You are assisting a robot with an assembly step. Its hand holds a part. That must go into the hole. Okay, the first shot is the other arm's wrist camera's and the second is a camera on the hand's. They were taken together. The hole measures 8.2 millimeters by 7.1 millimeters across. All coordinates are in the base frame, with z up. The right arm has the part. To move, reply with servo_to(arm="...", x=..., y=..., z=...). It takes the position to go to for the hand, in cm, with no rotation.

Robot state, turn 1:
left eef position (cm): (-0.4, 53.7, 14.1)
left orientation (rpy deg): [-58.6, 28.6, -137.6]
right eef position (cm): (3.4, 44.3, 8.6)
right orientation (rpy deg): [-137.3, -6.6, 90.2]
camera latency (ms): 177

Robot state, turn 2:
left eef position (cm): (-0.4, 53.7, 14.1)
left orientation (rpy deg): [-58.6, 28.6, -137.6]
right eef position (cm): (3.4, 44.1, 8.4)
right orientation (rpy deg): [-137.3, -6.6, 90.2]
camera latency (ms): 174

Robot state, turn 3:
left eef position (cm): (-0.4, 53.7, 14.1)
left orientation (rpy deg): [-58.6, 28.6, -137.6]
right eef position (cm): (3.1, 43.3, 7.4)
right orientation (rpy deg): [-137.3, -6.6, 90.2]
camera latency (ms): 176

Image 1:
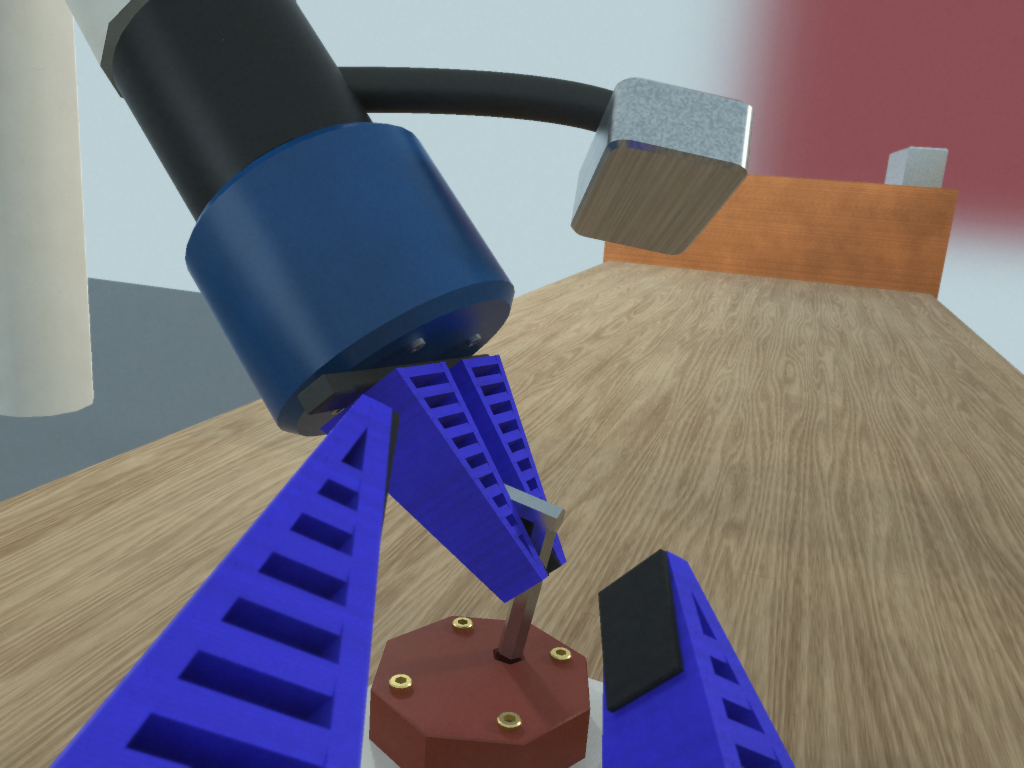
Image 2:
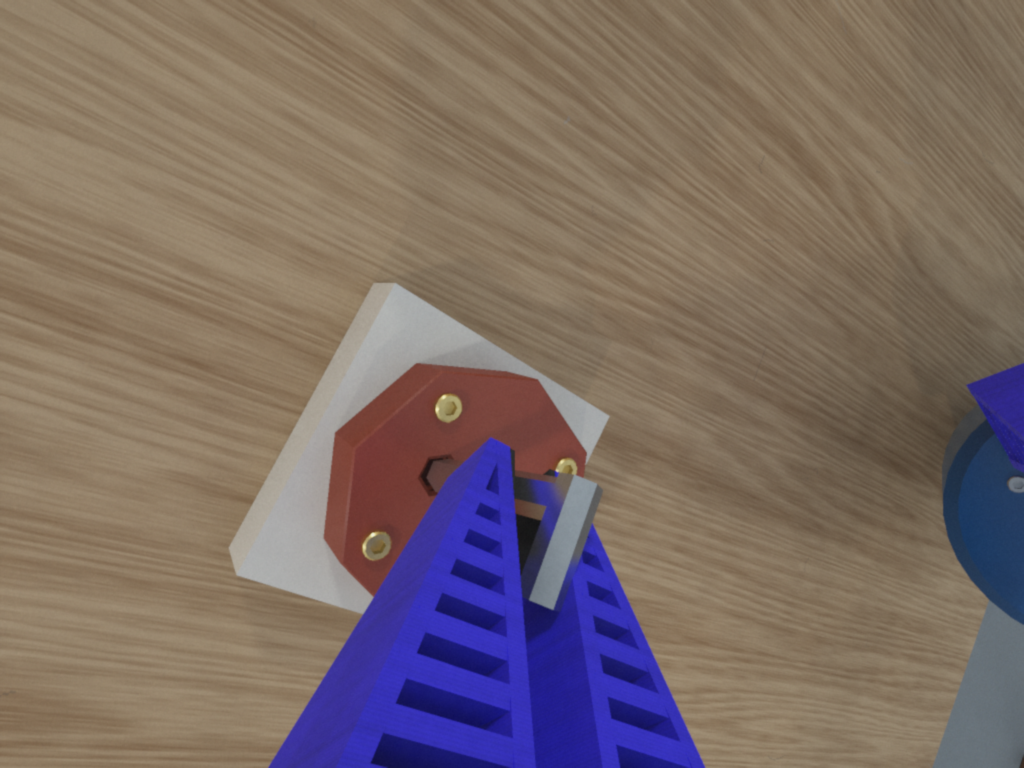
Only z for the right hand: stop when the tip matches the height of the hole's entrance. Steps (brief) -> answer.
Now at (3.1, 43.3, 7.4)
Move by (0.0, 0.0, -0.1)
x: 3.1 + 0.0 = 3.1
y: 43.3 + 0.0 = 43.3
z: 7.4 - 0.1 = 7.3
So: servo_to(arm="right", x=3.1, y=43.3, z=7.3)
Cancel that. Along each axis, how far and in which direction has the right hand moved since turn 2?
(-0.3, -0.8, -1.0)
